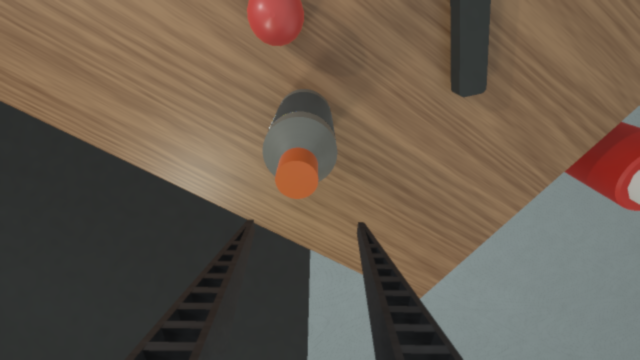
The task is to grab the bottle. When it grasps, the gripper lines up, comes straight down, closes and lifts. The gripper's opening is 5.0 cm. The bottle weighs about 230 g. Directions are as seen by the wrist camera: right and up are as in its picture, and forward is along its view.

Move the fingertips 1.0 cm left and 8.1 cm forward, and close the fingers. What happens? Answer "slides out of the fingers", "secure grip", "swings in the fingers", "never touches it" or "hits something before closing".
never touches it

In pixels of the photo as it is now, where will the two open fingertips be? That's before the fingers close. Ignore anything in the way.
(264, 208) and (330, 210)

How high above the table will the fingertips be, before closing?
12.9 cm
